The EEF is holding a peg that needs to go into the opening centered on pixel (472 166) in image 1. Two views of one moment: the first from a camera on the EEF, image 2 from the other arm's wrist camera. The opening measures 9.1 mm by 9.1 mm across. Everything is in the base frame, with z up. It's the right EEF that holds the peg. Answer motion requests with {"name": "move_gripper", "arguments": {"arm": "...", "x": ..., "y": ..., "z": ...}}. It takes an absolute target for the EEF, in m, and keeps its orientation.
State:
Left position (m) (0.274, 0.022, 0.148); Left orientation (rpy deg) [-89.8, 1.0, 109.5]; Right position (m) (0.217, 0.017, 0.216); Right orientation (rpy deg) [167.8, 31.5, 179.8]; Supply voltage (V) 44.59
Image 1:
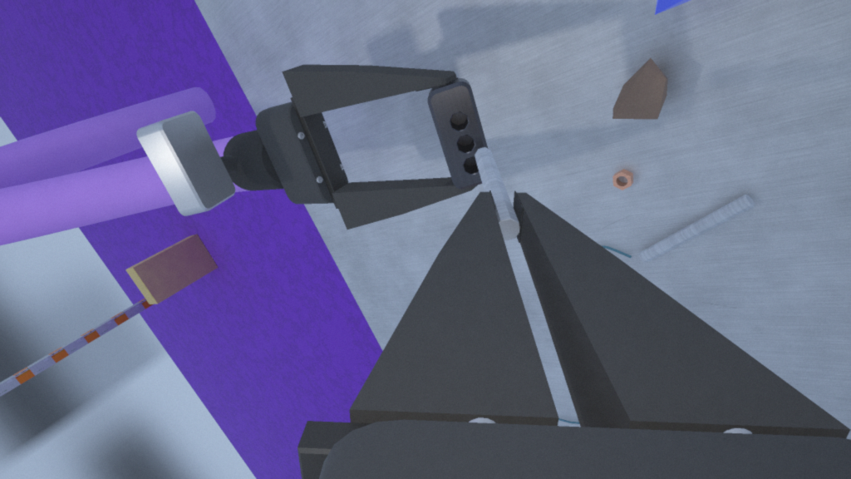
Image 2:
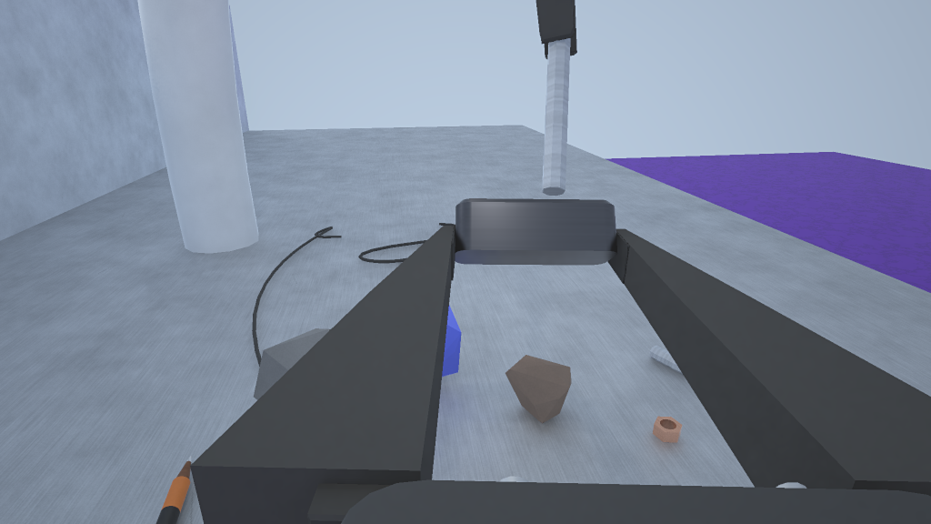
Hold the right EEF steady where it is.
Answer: {"name": "move_gripper", "arguments": {"arm": "right", "x": 0.217, "y": 0.017, "z": 0.216}}
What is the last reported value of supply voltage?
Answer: 44.59 V
